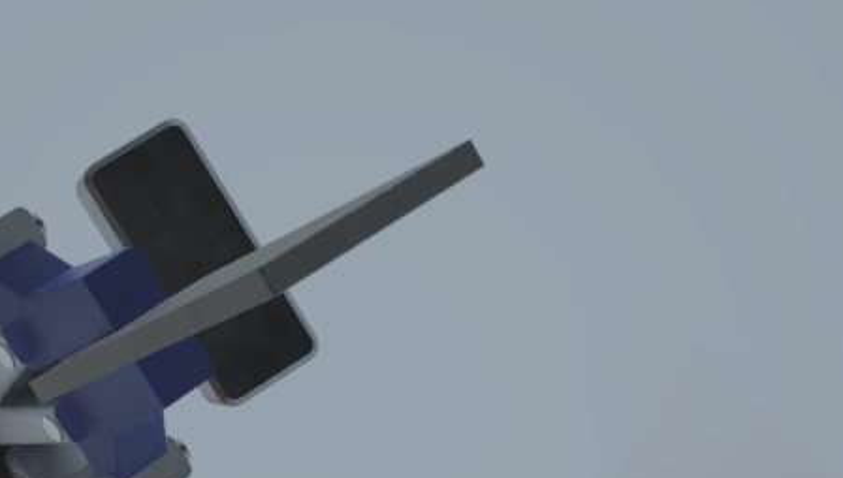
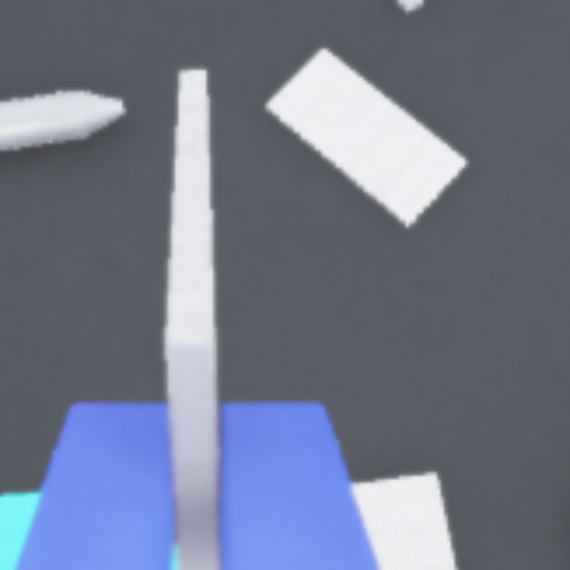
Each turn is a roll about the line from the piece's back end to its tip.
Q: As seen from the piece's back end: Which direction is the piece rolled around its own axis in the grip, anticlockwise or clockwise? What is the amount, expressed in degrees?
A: 2° anticlockwise
